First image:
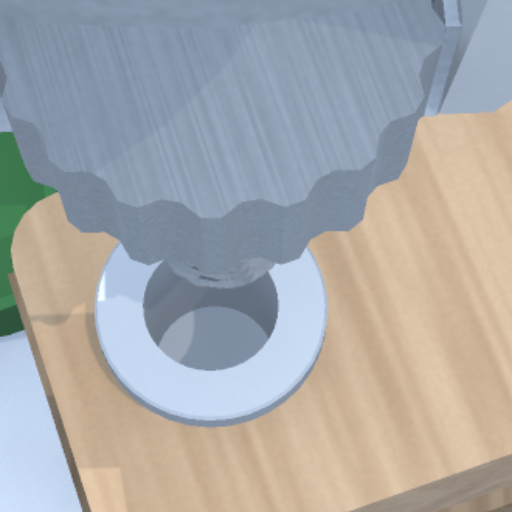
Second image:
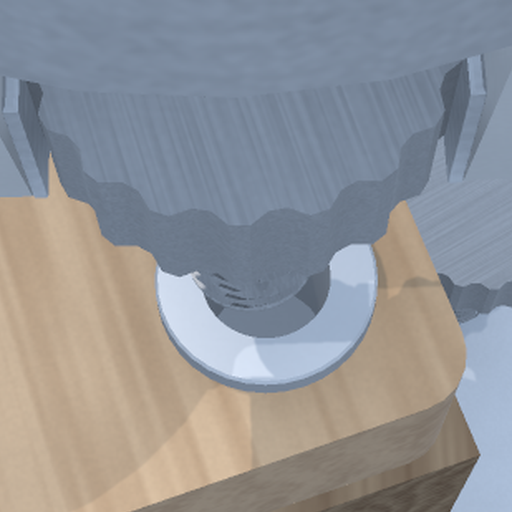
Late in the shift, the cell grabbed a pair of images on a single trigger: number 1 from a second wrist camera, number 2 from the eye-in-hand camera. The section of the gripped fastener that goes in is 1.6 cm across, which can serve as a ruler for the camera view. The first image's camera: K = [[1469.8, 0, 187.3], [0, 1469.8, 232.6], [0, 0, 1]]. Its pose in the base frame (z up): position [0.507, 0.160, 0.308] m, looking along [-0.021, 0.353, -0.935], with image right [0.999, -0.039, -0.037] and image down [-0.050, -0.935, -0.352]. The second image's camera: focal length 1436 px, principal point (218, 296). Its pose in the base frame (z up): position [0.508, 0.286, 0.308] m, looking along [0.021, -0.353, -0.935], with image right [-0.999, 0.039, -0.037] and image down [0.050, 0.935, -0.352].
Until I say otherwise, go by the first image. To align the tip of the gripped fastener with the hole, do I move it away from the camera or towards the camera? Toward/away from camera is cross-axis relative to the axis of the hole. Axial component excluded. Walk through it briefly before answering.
The first image: lower end at (222, 227), hole at (210, 305)
The second image: lower end at (250, 253), hole at (265, 277)
Let g be the gap along the axis, d the offset away from the first image's camera, and s the offset to the right in the first image
s ≈ 1.9 mm
In the first image it looks 8.9 mm out along the axis: 0.31 g + 0.95 d - 0.02 s = 8.9
In the second image it looks 2.9 mm out along the axis: 0.36 g - 0.93 d - 0.04 s = 2.9
Solving: g = 17.7 mm, d = 3.6 mm
=> Towards

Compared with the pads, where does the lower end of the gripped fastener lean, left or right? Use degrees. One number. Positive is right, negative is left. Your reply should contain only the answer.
0

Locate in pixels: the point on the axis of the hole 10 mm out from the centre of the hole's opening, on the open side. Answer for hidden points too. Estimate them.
(208, 279)

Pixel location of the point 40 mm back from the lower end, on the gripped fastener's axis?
(215, 70)

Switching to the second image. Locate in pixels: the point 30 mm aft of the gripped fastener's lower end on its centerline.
(245, 139)

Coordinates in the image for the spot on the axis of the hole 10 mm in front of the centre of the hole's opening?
(265, 248)

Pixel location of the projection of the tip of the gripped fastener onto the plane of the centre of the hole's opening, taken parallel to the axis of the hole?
(252, 304)

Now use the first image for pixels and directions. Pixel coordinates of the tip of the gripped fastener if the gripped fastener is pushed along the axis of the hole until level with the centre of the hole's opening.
(224, 276)
